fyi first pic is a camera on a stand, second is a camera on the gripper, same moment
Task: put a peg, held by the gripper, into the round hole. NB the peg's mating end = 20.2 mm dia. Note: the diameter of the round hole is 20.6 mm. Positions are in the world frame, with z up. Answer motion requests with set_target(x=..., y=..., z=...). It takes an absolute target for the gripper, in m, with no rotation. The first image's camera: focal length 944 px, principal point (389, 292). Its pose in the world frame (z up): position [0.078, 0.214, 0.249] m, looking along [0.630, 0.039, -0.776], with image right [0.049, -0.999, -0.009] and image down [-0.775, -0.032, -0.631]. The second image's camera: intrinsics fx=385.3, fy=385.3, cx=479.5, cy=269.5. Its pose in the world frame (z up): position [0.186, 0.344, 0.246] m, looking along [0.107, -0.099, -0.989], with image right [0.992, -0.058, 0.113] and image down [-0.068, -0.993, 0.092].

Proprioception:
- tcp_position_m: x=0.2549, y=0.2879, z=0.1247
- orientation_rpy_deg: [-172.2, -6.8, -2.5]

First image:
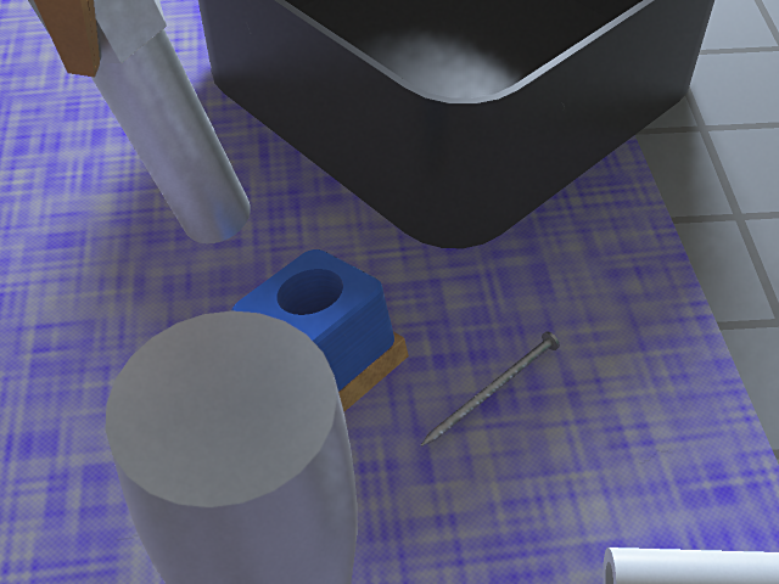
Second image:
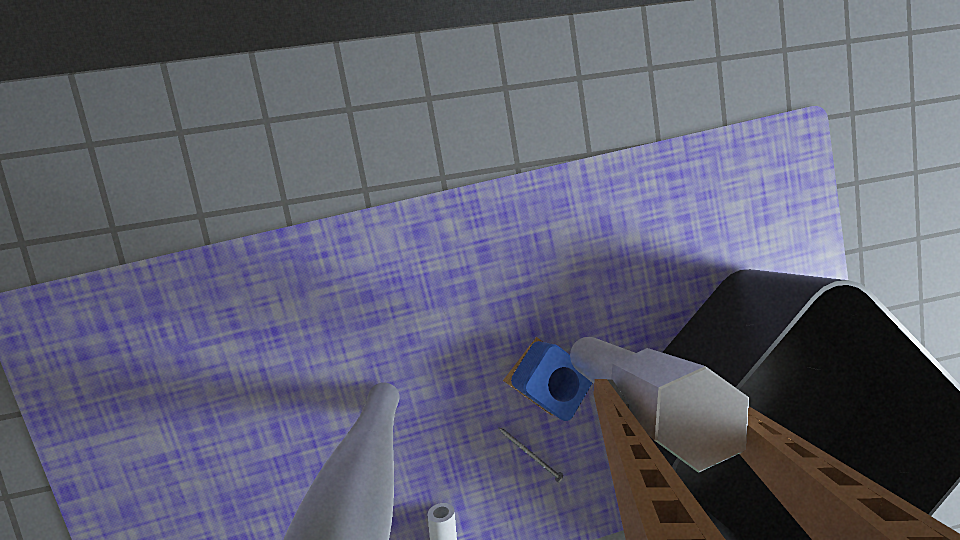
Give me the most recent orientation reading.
[-172.2, -6.8, -2.5]
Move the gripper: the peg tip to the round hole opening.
set_target(x=0.2489, y=0.2623, z=0.0987)
